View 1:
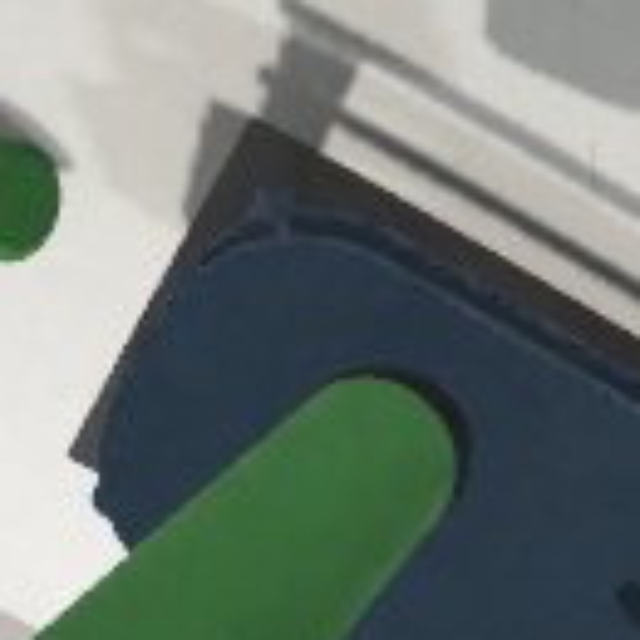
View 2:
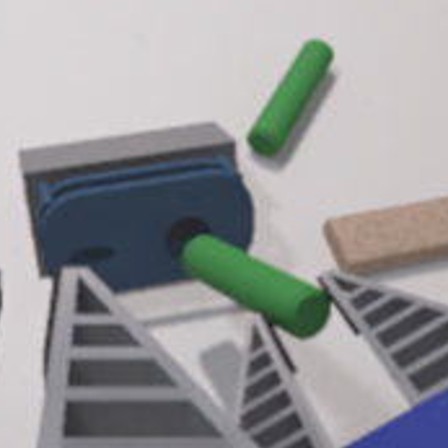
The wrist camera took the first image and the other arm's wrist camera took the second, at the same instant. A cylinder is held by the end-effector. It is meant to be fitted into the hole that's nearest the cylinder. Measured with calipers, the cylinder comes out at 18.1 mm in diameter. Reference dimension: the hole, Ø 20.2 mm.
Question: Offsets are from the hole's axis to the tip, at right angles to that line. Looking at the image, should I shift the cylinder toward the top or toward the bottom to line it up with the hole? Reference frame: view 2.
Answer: Shift it toward the top of the image.
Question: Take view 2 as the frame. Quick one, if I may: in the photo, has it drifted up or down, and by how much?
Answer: Down, 3 mm
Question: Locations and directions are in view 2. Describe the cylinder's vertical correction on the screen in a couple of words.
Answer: Move it up
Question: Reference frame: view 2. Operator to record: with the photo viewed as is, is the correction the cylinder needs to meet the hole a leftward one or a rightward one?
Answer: Leftward
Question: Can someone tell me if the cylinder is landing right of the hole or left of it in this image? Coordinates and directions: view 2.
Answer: It's landing right of it.
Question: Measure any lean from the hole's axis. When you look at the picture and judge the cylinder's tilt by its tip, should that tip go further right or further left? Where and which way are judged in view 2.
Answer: The tip should go further right.
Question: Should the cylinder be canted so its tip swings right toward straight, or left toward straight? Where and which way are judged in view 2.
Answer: Right
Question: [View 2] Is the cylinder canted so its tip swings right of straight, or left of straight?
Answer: Left
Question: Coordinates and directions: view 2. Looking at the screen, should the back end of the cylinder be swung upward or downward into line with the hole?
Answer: downward
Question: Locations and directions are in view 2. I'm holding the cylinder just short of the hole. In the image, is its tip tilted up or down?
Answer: Down
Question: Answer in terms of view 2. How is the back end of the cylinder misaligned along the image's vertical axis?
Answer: Tilted up
